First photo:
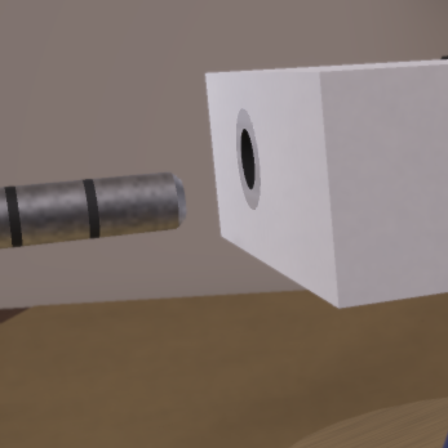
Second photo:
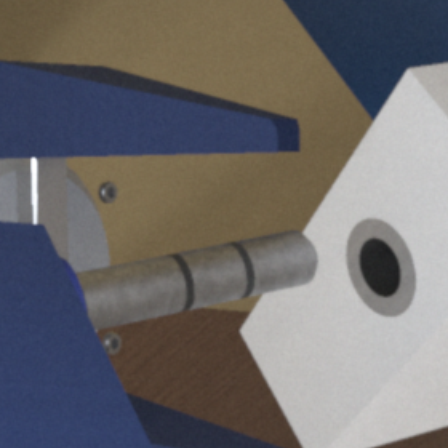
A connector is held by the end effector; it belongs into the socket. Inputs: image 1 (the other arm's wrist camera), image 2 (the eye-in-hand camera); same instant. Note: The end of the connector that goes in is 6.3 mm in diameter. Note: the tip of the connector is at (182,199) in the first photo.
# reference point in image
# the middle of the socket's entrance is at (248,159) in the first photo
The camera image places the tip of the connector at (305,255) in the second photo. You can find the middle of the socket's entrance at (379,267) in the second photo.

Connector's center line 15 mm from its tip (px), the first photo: (34,214)
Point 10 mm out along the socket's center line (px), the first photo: (155,167)
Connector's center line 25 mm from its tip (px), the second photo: (109,296)
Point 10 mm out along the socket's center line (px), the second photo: (306,283)
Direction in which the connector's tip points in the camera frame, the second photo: [0.94, -0.14, 0.30]
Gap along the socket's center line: 8 mm
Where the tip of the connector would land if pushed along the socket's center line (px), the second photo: (360,244)
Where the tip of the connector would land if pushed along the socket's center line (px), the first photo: (252,192)
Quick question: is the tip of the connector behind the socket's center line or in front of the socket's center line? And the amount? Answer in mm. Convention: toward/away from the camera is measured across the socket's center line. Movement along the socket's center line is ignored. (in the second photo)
Behind, 2 mm
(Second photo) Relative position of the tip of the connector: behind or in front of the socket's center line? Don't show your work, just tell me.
Behind
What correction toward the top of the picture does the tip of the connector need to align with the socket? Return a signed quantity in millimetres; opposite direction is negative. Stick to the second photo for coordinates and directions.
-3
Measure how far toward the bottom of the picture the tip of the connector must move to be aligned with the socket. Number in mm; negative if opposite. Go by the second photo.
3
